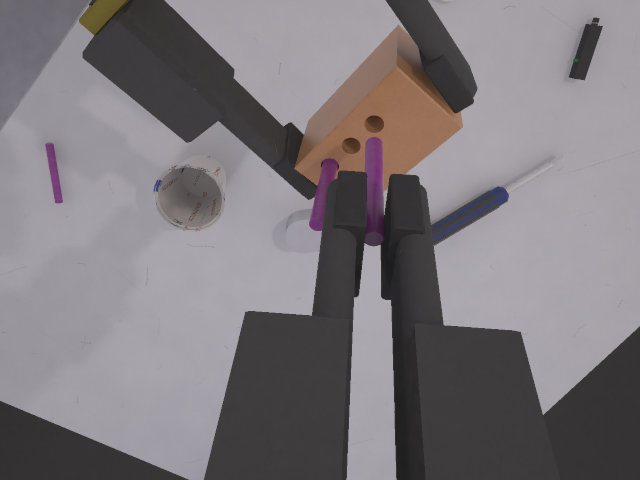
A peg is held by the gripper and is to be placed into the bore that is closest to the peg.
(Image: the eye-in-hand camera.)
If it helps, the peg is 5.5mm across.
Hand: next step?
Swing the peg's back end 3.0° left, pivoting on its tip. Move the peg 1 mm left and 1 mm closer to the camera. Then guide it straight in.
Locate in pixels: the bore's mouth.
(374, 124)
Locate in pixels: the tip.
(373, 144)
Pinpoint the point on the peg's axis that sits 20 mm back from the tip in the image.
(373, 180)
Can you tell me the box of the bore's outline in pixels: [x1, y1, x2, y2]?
[364, 115, 384, 132]
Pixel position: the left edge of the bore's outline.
(364, 123)
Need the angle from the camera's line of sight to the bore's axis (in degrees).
29.5
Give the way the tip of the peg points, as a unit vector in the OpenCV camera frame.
[0.07, -0.67, 0.74]
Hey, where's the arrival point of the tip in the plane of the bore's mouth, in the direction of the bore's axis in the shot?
(375, 126)
